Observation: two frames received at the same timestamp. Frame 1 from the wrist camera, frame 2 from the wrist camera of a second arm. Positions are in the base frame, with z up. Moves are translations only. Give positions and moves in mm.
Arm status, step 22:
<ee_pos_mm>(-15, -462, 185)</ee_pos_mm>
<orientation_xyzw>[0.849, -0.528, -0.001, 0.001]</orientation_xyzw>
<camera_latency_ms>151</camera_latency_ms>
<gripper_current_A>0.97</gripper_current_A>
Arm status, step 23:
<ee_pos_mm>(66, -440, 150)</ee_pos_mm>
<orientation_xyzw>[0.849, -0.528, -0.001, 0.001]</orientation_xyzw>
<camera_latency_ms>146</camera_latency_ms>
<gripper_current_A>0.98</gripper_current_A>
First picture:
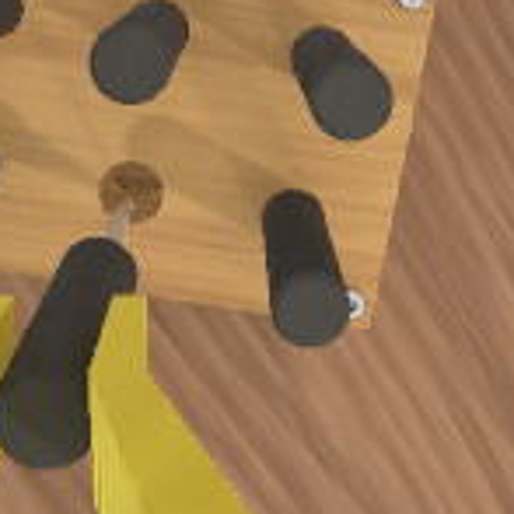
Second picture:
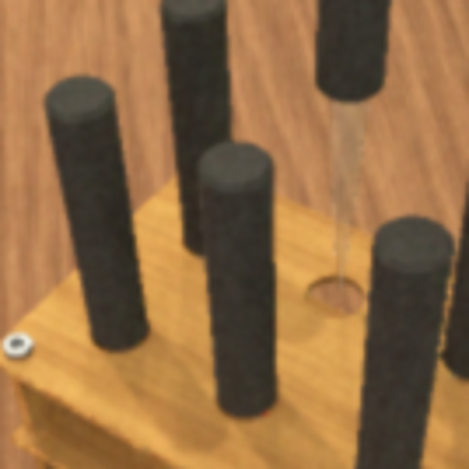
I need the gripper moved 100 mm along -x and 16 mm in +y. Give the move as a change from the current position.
(-100, 16, 0)

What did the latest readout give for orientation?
[0.849, -0.528, -0.001, 0.001]
